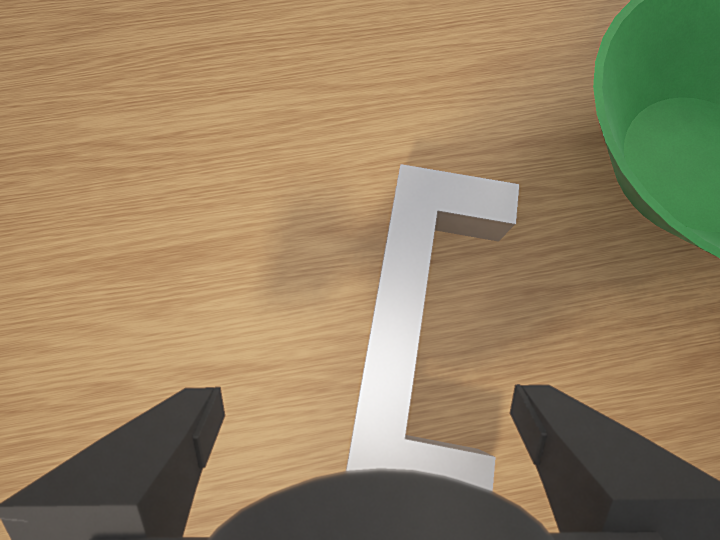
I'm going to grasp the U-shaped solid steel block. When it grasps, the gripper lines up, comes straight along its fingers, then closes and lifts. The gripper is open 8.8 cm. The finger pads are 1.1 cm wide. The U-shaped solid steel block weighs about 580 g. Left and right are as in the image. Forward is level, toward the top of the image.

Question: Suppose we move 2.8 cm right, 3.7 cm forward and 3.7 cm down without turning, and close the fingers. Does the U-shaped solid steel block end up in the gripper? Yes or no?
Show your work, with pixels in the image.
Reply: Open fingertips: [326, 304] and [537, 302]
Their height above the table: 1.0 cm
Way in: clear.
The fingers overlap it by 2.0 cm from their tips.
Width at the pads: 1.8 cm
Once gripped, the pads press on it head-on.
Weight: about 580 g
Center of mass: [416, 320]
The pads can hold that.
Answer: Yes

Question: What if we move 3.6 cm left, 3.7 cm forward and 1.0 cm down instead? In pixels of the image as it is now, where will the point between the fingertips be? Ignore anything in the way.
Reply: [265, 290]

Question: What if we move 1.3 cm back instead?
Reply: [368, 443]

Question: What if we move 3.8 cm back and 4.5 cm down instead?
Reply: [365, 499]

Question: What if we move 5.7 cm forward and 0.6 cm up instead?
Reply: [367, 219]

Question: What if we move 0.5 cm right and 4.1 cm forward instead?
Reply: [383, 269]

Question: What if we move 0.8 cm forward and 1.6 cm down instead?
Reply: [366, 373]

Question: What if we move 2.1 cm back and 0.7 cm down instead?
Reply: [367, 470]
